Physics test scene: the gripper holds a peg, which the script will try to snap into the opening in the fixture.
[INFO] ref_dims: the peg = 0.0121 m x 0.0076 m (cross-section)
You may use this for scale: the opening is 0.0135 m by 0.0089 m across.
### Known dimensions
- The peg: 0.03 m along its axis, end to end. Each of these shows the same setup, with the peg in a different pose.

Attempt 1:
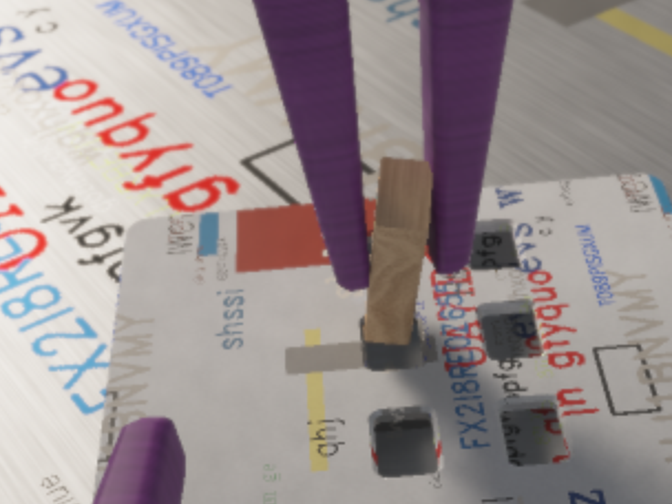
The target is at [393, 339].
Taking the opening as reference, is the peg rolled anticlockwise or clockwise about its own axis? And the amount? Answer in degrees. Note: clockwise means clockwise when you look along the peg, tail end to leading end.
clockwise, 8°
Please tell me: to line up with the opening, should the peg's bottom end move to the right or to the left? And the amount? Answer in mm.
0 mm
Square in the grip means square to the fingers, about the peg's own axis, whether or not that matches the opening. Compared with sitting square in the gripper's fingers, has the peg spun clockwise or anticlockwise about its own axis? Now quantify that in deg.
clockwise, 16°
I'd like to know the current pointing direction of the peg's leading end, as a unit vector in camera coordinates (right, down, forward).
[-0.06, 0.41, 0.91]

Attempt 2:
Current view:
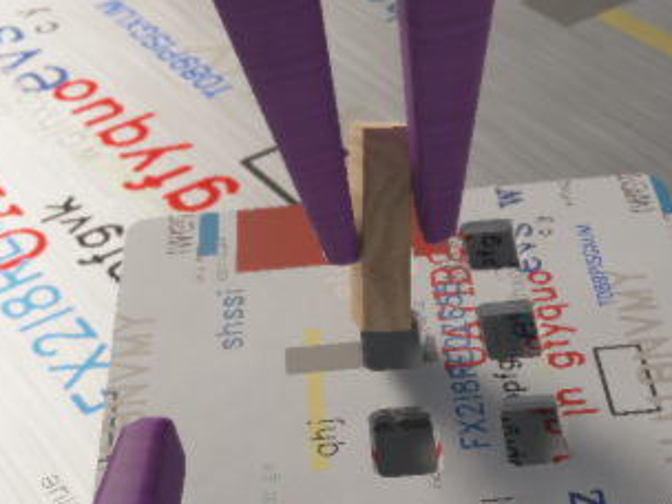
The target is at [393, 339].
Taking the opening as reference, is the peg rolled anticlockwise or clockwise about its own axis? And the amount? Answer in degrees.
anticlockwise, 9°
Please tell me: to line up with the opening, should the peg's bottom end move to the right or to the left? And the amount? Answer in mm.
right, 2 mm
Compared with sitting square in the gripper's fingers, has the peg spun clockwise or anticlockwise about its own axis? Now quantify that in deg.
anticlockwise, 5°
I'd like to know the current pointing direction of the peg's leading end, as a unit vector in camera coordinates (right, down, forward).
[0.00, 0.94, 0.34]

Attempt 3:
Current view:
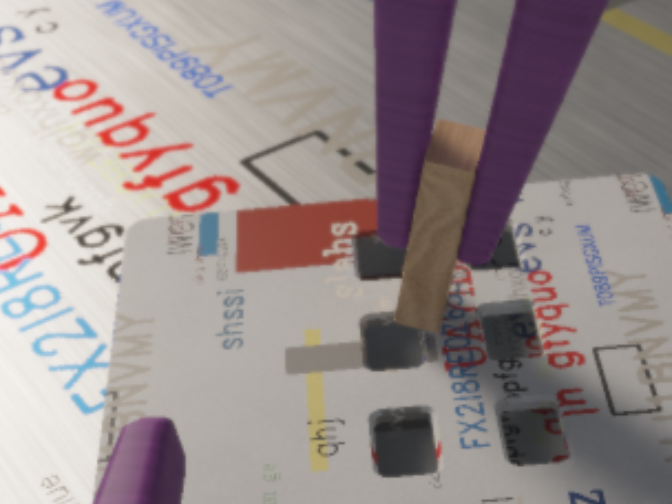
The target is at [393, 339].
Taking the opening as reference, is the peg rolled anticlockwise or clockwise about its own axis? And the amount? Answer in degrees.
clockwise, 15°
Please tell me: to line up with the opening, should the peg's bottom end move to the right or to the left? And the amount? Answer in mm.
left, 5 mm
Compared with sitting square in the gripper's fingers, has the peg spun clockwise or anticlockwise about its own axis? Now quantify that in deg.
clockwise, 1°
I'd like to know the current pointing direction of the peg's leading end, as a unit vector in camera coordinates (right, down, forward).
[-0.14, 0.66, 0.74]

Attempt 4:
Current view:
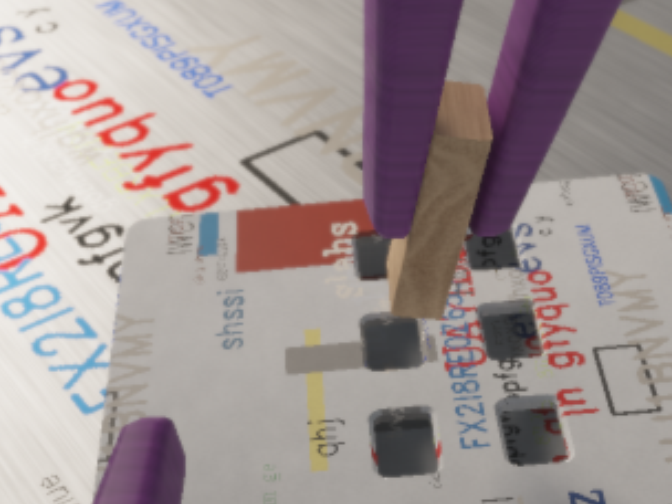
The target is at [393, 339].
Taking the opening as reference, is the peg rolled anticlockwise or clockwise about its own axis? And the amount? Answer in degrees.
clockwise, 1°
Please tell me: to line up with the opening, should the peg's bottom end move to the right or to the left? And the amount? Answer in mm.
left, 4 mm
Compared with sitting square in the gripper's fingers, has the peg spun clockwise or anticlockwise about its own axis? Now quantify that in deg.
clockwise, 11°
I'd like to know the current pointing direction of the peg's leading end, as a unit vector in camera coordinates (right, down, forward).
[-0.16, 0.62, 0.77]
